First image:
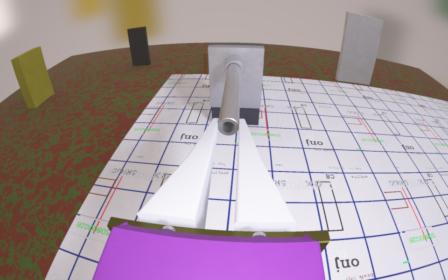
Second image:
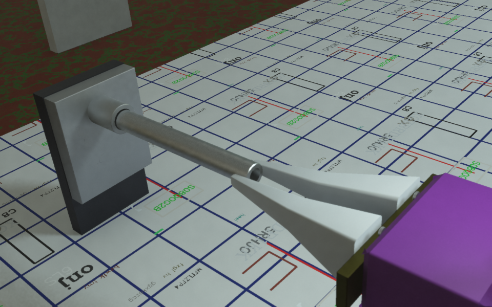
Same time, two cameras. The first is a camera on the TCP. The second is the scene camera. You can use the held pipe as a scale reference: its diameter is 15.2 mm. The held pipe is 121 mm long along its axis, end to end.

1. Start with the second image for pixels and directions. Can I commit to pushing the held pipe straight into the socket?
Yes. It's lined up and straight, so push it straight in.
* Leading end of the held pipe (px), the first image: [233, 69]
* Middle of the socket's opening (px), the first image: [233, 69]
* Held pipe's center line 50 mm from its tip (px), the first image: [232, 86]
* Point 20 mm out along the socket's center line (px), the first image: [233, 75]
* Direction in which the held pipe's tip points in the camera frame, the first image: [0.07, -0.60, 0.79]
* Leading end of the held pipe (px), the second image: [124, 120]
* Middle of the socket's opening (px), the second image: [123, 119]
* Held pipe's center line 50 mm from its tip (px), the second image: [172, 140]
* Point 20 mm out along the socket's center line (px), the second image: [141, 127]
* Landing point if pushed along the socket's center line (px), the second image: [124, 119]
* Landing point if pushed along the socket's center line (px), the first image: [233, 69]
